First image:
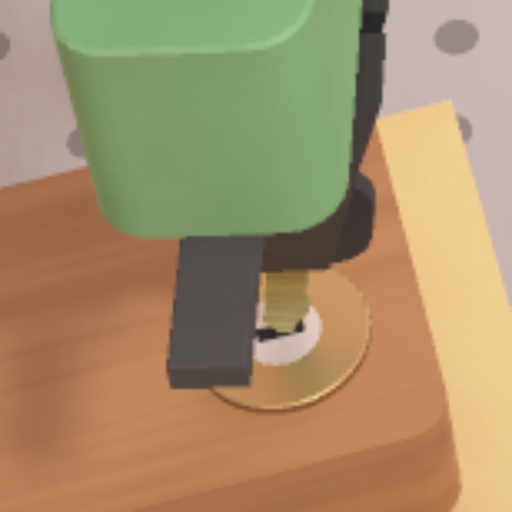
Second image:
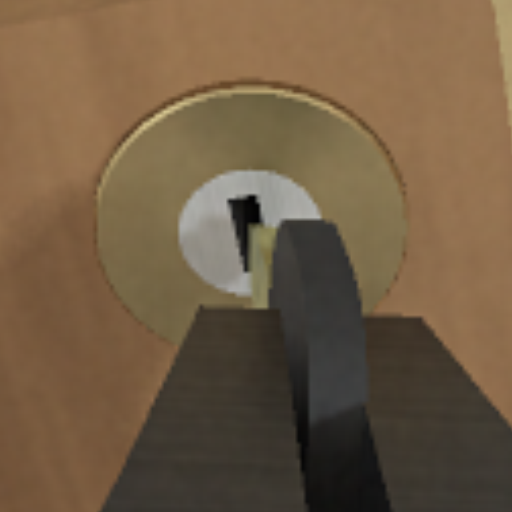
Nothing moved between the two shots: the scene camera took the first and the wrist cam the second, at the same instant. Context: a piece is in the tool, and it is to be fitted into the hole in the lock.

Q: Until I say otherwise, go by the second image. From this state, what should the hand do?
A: Tilt the piece's tail end 4.2° left and 9.4° farther from the camera, pivoting on its tip. Twist it 14.8° counterclockwise, as seen from its tail end. Move the piece 0.1 cm left and 0.1 cm farther from the camera. Then slide it straight in.
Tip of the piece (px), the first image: x=286, y=325
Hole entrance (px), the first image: x=280, y=330
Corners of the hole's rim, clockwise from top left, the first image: x=255, y=329, x=302, y=317, x=305, y=331, x=258, y=343
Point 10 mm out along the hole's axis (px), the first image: x=273, y=296
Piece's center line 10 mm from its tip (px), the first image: x=288, y=295
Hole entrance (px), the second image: x=250, y=233
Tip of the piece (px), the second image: x=263, y=236
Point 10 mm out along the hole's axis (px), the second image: x=251, y=289
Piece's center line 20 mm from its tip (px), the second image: x=284, y=325
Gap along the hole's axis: 0.3 cm
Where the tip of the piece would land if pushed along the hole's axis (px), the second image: x=263, y=221
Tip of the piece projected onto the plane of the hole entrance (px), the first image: x=288, y=335
